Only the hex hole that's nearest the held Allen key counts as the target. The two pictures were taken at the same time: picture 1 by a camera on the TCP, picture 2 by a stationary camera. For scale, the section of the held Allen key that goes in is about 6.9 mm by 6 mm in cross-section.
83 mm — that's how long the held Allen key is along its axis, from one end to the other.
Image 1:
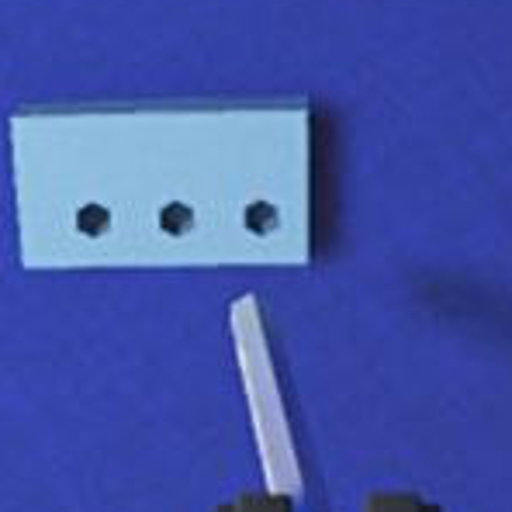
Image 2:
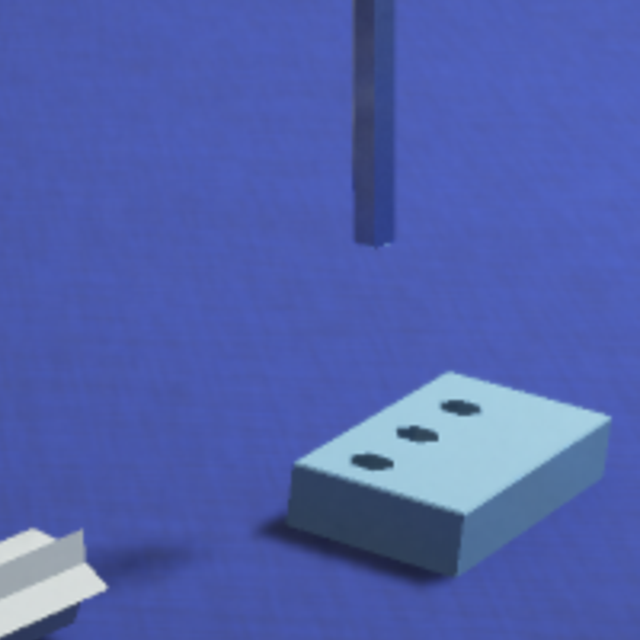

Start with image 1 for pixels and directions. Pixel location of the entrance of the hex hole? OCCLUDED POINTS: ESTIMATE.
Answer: [261, 218]
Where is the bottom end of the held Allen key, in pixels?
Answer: [251, 312]
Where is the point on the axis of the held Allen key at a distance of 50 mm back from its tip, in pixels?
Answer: [295, 484]
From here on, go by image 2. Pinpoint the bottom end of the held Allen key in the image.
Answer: [374, 239]
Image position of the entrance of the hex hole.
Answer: [371, 462]
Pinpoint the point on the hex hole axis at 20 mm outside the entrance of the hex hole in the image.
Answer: [386, 337]
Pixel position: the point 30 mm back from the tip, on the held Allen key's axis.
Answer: [373, 50]
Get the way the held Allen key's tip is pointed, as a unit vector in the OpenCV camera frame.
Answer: [0.09, 0.89, 0.44]
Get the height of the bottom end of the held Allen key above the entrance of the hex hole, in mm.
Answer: 35 mm
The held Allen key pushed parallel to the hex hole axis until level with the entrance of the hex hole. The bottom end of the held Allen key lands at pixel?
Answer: [349, 455]
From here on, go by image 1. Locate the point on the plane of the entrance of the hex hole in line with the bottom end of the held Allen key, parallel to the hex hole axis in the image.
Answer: [261, 238]
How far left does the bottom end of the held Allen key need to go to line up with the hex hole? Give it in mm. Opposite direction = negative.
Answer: 1
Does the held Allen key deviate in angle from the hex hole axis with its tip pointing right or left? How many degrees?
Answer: Left, 9°
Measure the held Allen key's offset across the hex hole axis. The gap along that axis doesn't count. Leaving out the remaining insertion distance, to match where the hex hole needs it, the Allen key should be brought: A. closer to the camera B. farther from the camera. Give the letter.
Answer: A
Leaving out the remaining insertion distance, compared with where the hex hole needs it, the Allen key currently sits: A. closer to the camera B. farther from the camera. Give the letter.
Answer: B
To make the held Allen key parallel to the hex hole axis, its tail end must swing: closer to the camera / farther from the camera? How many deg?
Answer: Closer, 1°
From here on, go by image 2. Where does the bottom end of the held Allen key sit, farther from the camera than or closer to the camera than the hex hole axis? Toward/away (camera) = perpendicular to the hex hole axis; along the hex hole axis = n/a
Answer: Farther
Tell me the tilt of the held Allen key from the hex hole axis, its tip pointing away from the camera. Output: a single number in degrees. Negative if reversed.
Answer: 7
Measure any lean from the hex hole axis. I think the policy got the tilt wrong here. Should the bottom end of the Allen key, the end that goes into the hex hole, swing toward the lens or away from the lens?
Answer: toward
